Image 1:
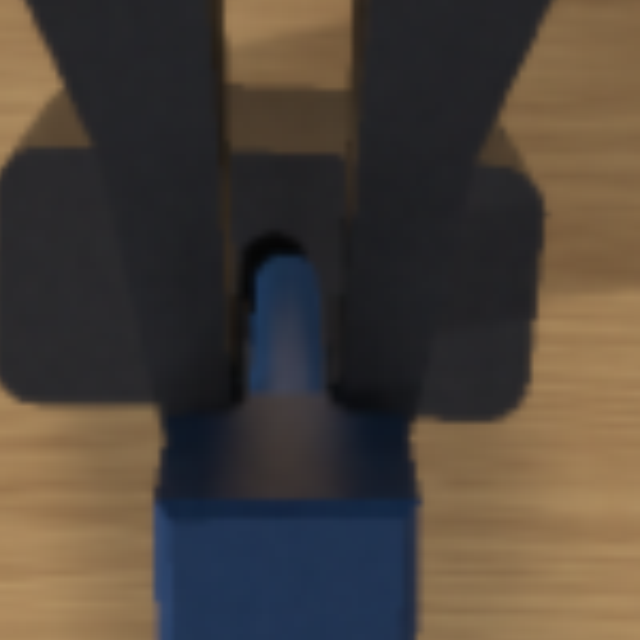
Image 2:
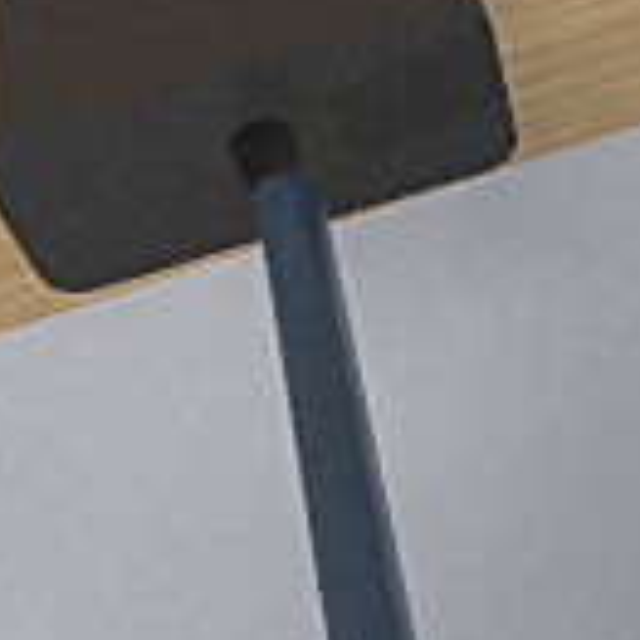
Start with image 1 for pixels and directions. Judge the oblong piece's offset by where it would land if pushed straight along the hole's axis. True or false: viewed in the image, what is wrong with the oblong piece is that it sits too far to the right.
True
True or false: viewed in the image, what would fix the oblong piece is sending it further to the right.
False
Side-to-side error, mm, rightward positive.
1.2 mm
